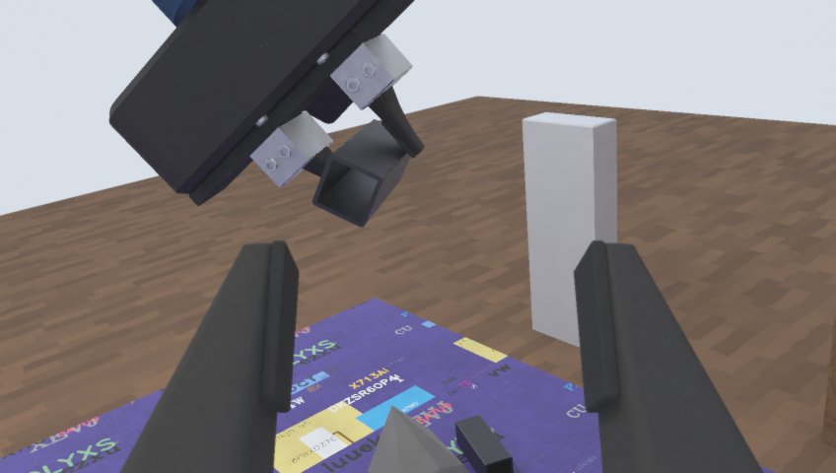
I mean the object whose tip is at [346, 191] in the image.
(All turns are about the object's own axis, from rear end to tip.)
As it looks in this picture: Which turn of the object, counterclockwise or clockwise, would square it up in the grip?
Clockwise
